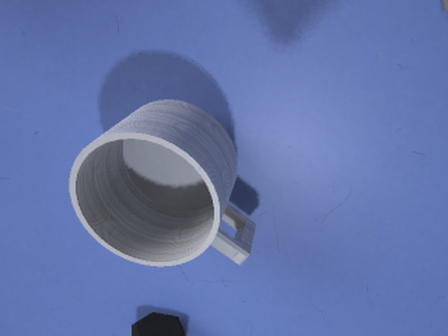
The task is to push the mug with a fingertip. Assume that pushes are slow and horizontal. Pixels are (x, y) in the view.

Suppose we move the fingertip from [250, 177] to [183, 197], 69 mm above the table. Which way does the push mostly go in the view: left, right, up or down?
left

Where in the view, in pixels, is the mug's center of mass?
[175, 181]

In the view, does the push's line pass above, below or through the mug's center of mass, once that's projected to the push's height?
Through it

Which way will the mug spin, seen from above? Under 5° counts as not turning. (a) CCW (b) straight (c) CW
b
